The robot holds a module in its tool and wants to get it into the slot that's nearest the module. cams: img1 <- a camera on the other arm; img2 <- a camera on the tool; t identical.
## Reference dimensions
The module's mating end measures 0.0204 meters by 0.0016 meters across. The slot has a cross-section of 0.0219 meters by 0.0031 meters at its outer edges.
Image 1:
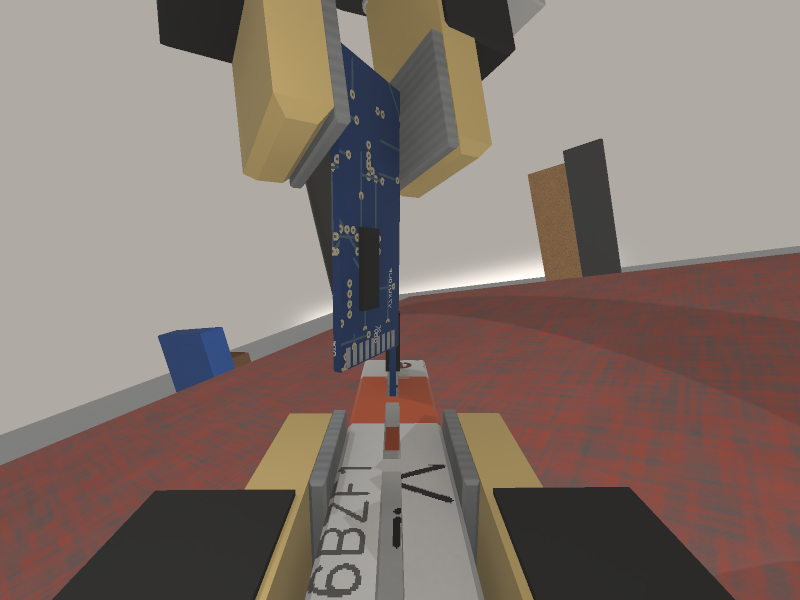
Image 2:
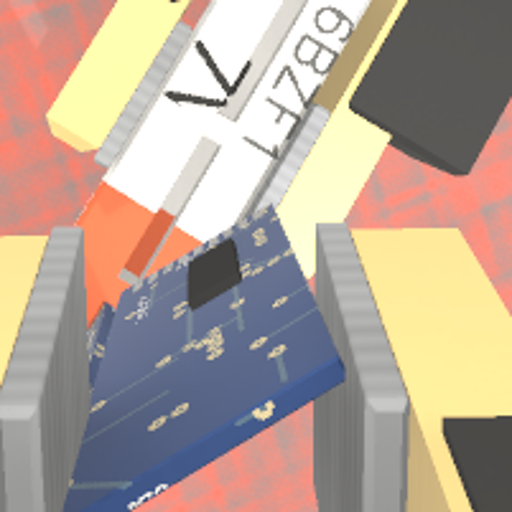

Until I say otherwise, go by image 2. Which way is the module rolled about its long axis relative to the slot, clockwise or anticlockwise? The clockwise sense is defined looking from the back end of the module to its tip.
clockwise

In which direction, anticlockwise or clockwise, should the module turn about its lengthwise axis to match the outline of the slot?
anticlockwise

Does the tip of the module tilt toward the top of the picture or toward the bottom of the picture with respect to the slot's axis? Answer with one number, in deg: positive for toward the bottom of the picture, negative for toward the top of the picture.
-1

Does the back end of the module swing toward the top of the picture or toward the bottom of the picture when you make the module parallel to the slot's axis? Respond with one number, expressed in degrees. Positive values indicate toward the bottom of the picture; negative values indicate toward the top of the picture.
-1

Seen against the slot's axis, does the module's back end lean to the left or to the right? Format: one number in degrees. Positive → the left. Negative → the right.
1

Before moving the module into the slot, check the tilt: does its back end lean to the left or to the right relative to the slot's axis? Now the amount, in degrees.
left, 1 degree

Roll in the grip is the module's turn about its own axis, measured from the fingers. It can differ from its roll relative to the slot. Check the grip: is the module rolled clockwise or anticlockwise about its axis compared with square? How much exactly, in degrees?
anticlockwise, 29 degrees

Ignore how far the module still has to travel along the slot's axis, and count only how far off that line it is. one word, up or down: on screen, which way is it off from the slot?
down

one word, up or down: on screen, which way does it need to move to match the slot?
up
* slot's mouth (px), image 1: [392, 426]
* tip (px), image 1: [370, 357]
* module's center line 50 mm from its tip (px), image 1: [370, 82]
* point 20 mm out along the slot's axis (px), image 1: [392, 329]
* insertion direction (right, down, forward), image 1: [0.00, 0.99, 0.16]
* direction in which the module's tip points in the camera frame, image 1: [-0.01, 0.99, 0.14]
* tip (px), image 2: [199, 252]
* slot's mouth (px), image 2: [170, 211]
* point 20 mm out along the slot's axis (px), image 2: [168, 243]
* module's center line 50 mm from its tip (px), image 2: [202, 439]
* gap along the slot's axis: 14.5 mm
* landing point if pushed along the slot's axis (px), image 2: [197, 228]
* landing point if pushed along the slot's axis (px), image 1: [370, 426]
